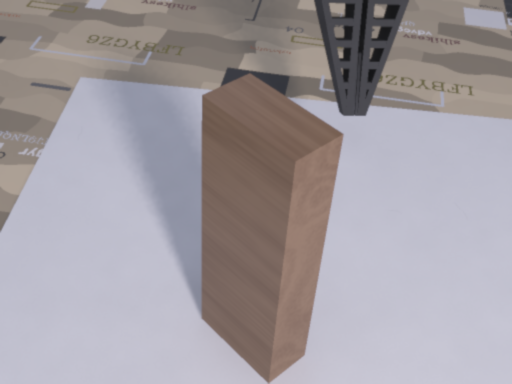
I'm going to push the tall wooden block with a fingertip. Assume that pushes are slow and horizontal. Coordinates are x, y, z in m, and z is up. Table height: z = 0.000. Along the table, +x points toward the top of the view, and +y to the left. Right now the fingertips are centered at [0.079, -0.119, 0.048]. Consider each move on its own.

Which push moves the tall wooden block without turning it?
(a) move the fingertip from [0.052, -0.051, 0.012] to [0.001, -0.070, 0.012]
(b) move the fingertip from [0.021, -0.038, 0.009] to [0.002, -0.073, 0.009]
(a)

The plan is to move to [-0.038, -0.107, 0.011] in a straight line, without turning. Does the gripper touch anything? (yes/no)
yes

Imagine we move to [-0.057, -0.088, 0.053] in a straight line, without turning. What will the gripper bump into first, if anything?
The tall wooden block

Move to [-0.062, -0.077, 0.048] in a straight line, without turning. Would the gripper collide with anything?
Yes.
